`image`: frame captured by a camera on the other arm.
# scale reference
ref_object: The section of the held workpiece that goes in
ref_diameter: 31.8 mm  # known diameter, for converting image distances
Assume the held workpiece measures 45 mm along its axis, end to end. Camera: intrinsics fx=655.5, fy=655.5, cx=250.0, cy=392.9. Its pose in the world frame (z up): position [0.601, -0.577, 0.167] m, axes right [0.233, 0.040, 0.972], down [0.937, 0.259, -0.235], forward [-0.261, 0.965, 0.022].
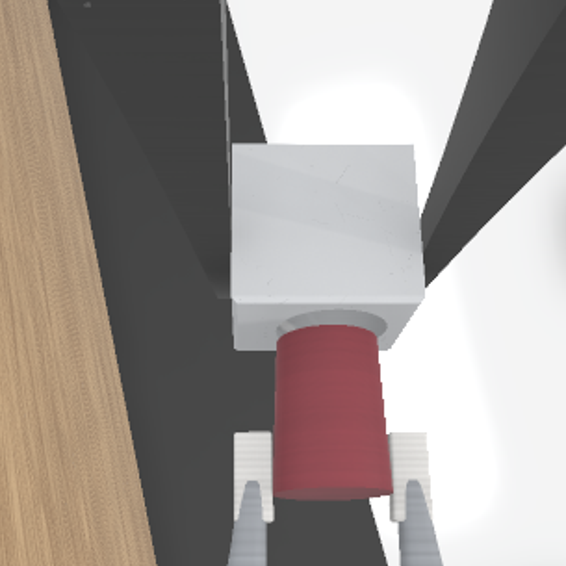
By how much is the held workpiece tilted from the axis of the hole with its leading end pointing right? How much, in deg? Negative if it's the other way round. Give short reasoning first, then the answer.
Leading end at (326, 342)
30 mm back along its center line: (330, 441)
If it were straight, that would be at (330, 441)
The difference has a component of 0.0 px left
At about 3.51 px/mm, that's 0.0 / 3.51 = 0.0 mm
Its tail end leans asin(0.0 / 30) = 0° that way
Answer: 0
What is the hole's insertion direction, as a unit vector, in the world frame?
[-0.97, 0.00, 0.23]
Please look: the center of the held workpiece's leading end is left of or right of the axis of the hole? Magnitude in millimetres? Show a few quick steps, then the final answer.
Leading end at (326, 342), hole at (331, 330)
Gap along the axis ≈ 2.8 mm
Pushed straight in, it lands at (326, 333)
Its miss has a component of 5.0 px left
Scale that way ≈ 3.38 px/mm
Offset = 5.0 / 3.38 = 1.5 mm
Answer: left, 1.5 mm
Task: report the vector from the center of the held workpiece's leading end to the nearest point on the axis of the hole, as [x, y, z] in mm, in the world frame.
[0.3, -2.7, 1.2]
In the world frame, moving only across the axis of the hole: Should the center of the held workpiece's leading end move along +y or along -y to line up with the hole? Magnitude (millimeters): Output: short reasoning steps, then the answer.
Move right ≈ 1.5 mm, along [0.23, -0.09, 0.97]
Move farther from the camera ≈ -2.6 mm, along [0.02, 1.00, 0.09]
y: 1.5 × -0.09 + -2.6 × 1.0 = -2.7 mm
Answer: -y, 2.7 mm
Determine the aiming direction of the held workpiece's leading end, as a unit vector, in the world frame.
[-0.97, 0.00, 0.23]
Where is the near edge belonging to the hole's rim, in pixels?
(330, 309)
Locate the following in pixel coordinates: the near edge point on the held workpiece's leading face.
(325, 324)
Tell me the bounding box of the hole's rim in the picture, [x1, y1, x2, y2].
[276, 309, 387, 348]
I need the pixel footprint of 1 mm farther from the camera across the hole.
1.2
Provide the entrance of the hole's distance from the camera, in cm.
19.6 cm
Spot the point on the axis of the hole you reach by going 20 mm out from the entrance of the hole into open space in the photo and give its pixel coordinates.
(333, 395)
